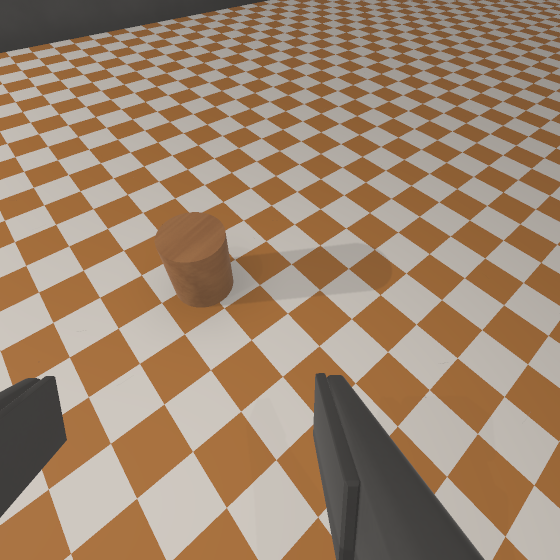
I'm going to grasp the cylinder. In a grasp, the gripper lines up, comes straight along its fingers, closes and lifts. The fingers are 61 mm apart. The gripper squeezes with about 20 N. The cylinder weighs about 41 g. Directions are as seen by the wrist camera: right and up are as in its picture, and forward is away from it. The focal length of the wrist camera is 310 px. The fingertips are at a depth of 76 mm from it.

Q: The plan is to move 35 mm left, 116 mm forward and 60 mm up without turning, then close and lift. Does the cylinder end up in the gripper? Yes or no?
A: Yes

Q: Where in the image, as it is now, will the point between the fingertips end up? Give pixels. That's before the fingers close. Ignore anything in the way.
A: (188, 233)

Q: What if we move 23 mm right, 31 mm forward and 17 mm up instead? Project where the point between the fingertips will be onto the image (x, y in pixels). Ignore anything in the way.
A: (282, 319)

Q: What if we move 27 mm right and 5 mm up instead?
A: (299, 385)

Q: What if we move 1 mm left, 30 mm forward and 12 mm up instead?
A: (211, 334)

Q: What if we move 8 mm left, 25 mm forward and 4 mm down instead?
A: (187, 386)

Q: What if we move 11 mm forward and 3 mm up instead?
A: (201, 378)

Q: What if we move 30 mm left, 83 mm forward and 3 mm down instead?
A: (177, 346)

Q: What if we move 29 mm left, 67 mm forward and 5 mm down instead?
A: (169, 358)

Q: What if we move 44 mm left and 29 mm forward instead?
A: (86, 371)
